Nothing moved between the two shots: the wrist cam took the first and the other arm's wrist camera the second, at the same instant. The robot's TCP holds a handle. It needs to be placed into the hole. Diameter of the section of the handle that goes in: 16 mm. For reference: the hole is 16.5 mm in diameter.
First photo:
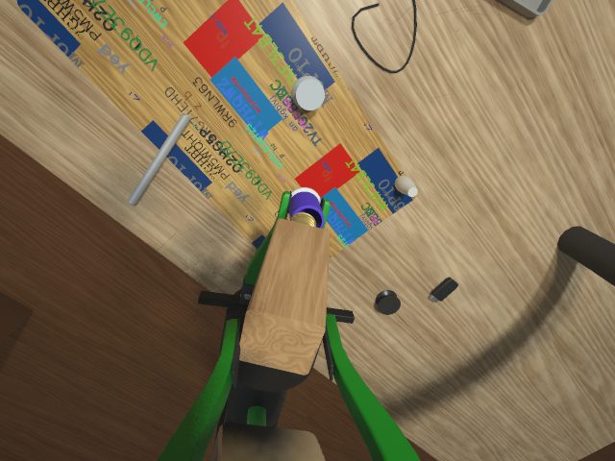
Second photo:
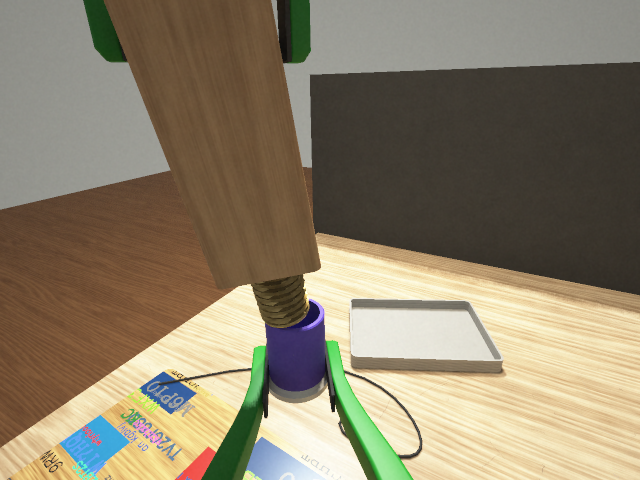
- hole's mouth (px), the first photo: (307, 221)
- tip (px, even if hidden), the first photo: (302, 223)
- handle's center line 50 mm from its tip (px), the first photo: (291, 280)
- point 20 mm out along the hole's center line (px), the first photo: (311, 237)
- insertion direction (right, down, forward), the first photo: [-0.09, -0.44, 0.90]
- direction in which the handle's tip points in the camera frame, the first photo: [0.09, -0.52, 0.85]
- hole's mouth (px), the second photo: (294, 312)
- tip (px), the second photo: (285, 311)
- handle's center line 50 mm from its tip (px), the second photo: (244, 161)
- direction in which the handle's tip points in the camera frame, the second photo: [0.15, 0.84, 0.52]
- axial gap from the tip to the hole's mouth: 1.6 mm
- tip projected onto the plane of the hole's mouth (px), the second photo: (286, 315)
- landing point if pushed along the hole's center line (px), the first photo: (302, 222)

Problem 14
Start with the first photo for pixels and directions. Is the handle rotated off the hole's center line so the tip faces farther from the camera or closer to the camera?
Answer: closer

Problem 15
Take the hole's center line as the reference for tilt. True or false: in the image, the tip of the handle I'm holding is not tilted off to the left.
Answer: True

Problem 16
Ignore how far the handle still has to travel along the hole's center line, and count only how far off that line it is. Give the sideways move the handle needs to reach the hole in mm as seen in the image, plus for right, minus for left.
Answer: +2.9 mm

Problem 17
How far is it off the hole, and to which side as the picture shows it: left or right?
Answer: 2.9 mm to the left

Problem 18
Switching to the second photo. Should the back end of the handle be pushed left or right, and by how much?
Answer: Right, 8.8°
